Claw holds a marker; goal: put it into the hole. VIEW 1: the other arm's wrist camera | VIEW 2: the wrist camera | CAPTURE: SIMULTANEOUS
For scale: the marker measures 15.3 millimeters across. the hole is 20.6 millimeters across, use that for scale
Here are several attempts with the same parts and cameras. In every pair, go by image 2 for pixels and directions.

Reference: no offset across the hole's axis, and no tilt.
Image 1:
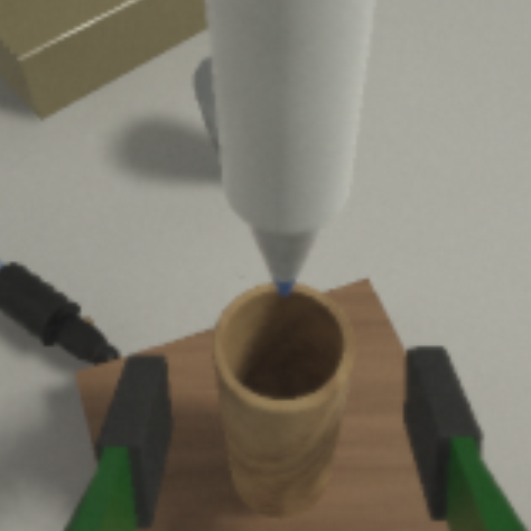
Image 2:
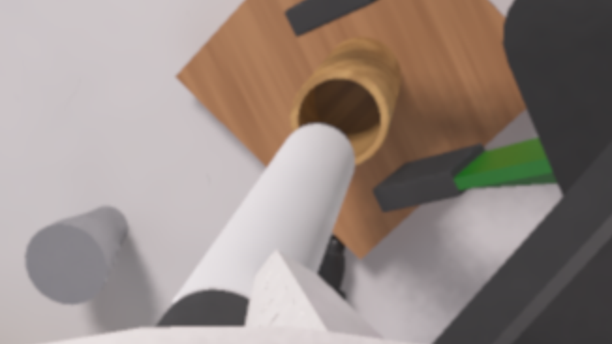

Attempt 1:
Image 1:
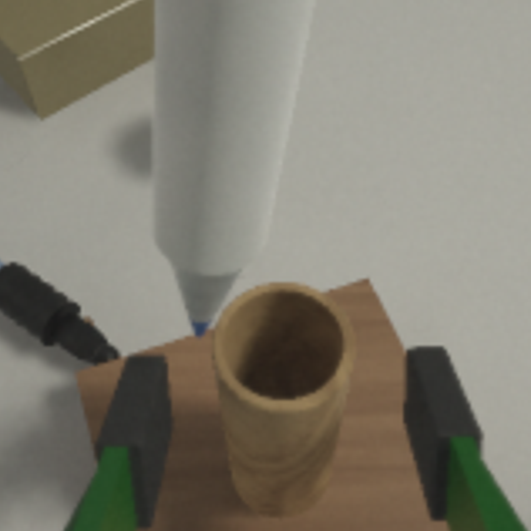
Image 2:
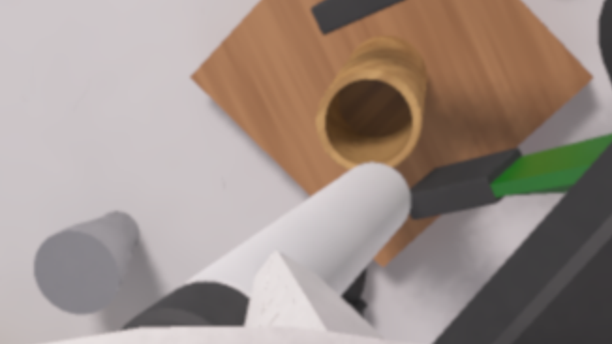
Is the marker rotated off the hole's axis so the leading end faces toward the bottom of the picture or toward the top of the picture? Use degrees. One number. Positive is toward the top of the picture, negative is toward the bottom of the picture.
-5
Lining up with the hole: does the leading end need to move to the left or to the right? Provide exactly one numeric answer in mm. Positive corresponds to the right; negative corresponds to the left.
-7
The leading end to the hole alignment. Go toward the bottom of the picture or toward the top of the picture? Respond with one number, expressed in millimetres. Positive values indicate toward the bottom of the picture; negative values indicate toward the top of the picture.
-12
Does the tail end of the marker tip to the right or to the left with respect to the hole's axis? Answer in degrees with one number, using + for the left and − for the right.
8
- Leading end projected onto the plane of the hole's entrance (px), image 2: [397, 172]
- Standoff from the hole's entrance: 6 mm

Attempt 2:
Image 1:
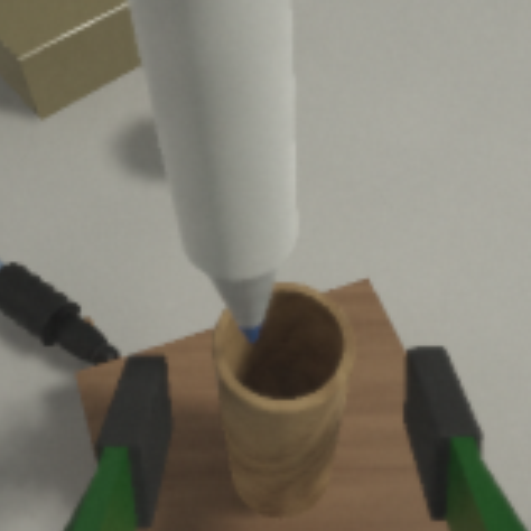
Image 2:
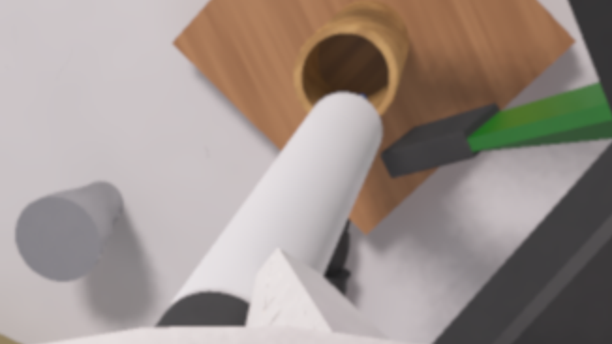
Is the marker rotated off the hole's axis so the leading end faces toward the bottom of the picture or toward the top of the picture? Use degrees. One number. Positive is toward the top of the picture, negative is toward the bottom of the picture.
4
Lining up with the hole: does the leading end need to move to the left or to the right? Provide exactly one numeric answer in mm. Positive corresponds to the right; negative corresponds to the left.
-5
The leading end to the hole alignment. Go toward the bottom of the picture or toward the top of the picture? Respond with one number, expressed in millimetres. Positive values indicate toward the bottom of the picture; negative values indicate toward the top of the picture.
-3
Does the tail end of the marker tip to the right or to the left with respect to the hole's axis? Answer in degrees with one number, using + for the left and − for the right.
3
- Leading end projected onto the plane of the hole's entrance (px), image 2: [365, 93]
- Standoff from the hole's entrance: 7 mm
